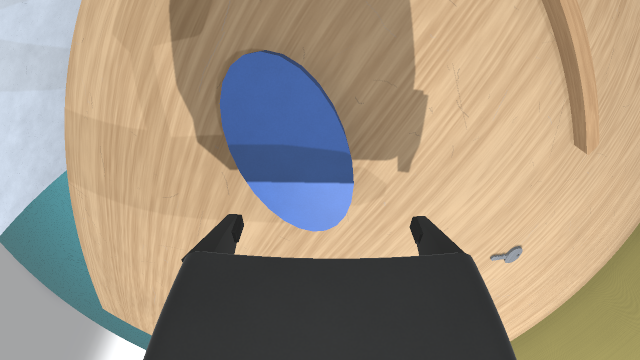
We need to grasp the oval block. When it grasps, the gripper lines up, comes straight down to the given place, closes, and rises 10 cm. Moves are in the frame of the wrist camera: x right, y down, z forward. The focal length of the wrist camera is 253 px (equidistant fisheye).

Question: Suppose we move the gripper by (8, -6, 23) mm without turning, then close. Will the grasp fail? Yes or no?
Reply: Yes

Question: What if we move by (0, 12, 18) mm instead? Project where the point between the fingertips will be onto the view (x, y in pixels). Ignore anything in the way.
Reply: (326, 237)
